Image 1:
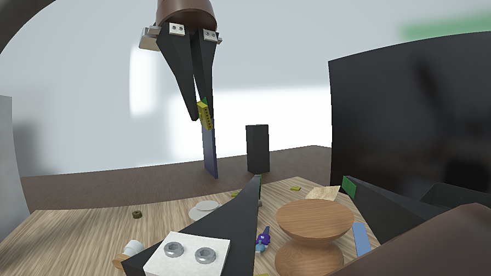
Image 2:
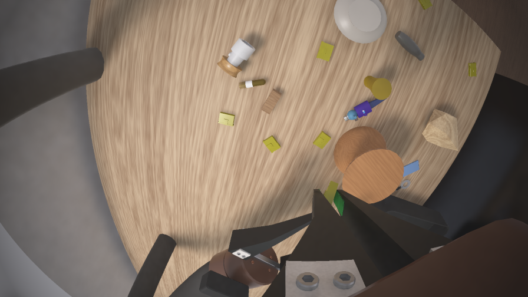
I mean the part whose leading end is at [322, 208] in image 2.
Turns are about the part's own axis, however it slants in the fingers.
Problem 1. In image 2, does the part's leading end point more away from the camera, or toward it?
away
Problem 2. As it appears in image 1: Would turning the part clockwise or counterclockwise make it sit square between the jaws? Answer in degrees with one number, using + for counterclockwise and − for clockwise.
-22
